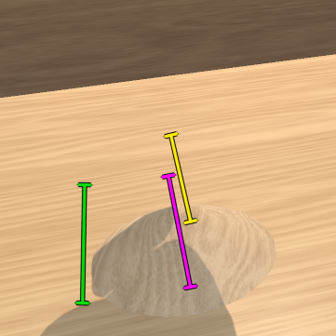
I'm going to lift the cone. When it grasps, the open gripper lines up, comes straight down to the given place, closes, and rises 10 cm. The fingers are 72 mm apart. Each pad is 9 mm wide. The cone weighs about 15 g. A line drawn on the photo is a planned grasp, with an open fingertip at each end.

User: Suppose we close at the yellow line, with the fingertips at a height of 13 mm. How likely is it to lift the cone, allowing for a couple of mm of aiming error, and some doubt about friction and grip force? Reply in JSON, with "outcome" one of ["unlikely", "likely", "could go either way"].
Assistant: {"outcome": "unlikely"}
